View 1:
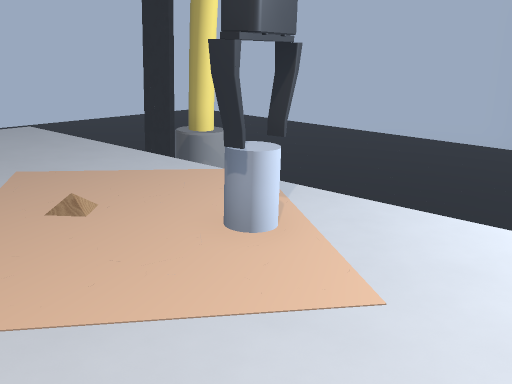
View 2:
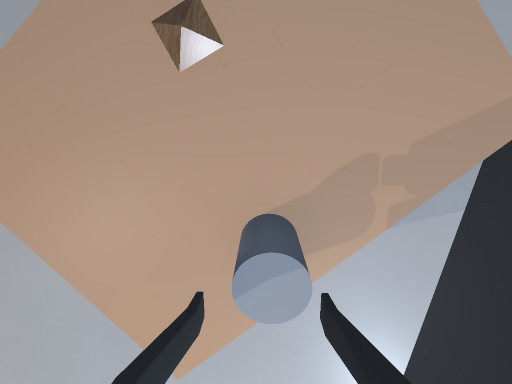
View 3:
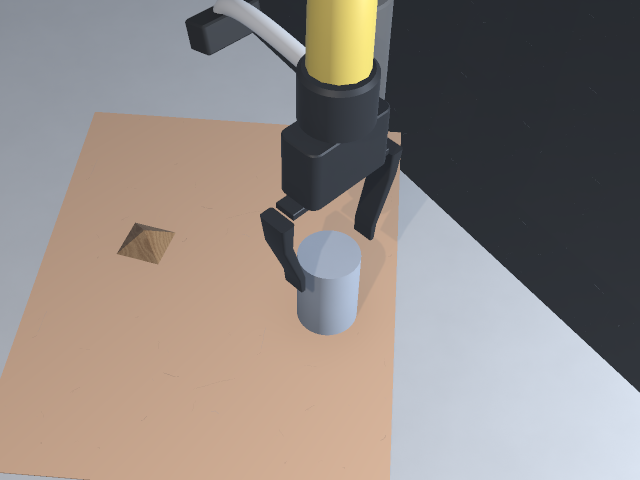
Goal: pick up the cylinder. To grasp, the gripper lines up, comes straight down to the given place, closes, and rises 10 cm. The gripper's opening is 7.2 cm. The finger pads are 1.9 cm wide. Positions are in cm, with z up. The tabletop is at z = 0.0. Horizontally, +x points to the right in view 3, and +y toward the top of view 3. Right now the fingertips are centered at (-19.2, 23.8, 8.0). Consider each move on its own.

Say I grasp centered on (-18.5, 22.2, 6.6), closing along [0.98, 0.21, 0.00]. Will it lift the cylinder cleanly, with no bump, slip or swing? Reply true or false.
false

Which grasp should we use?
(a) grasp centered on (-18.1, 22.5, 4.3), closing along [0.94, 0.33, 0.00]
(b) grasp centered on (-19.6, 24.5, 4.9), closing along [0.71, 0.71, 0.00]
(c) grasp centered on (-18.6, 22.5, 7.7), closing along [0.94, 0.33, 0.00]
(b)

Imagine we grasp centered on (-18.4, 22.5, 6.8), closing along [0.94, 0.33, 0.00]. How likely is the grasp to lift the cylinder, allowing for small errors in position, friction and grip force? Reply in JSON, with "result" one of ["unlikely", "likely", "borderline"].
{"result": "borderline"}

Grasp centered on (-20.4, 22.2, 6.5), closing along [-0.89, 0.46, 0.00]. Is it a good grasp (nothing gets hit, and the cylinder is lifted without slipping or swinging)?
No

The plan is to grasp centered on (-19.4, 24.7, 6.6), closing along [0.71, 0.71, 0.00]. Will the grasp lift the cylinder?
Yes.

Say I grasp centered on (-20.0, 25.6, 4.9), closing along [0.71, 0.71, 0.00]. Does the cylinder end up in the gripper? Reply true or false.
true
